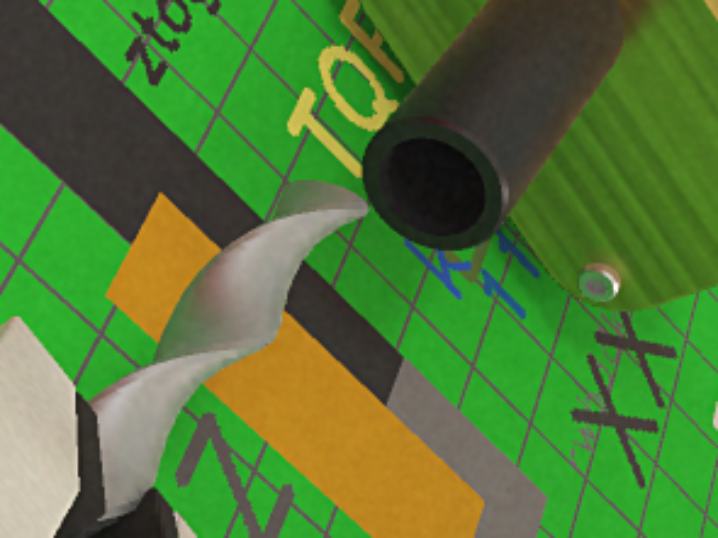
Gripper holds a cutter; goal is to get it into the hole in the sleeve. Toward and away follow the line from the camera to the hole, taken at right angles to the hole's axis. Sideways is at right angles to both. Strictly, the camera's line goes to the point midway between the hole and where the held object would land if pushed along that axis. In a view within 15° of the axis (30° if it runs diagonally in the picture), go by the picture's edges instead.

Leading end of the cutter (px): (325, 199)
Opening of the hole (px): (431, 187)
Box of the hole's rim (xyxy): [379, 138, 485, 235]
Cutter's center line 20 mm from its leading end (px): (209, 337)
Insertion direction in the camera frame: [0.54, -0.59, 0.60]
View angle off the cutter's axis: 42°
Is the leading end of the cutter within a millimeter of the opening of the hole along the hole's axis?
No
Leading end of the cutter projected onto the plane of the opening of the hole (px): (372, 144)
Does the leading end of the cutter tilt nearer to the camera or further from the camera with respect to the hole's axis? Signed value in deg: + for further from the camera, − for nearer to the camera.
0
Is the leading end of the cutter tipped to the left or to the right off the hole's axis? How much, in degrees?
0°
